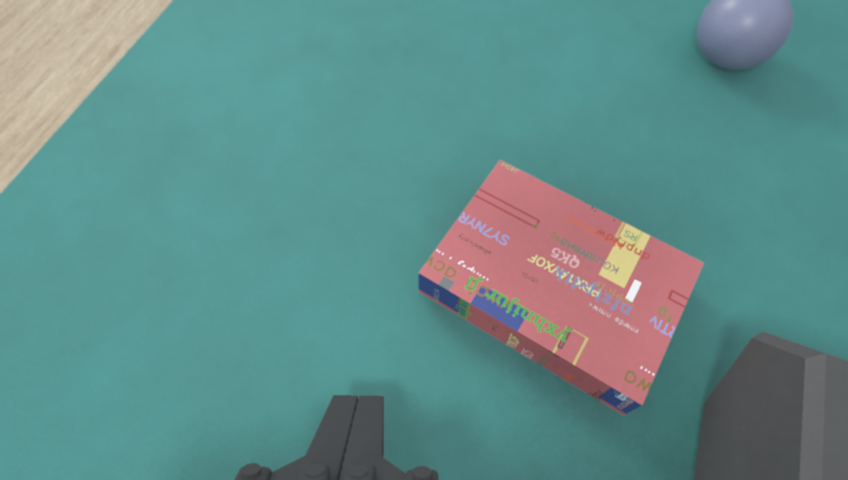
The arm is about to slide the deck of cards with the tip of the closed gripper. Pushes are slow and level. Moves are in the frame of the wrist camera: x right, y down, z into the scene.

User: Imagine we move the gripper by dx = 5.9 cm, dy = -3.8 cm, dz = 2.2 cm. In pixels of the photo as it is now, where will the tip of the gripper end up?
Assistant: (529, 298)

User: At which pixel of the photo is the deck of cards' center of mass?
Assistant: (557, 277)

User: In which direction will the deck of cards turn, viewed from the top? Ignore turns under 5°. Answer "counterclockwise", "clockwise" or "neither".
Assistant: neither
